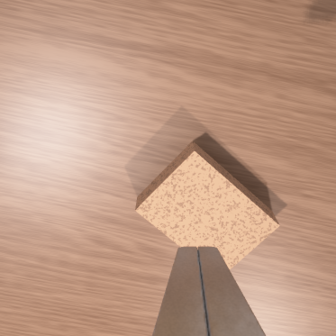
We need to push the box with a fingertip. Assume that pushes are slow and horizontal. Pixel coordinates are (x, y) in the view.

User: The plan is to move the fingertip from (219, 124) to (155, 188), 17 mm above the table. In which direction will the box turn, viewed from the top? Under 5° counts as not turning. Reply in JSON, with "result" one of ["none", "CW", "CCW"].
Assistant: {"result": "CCW"}
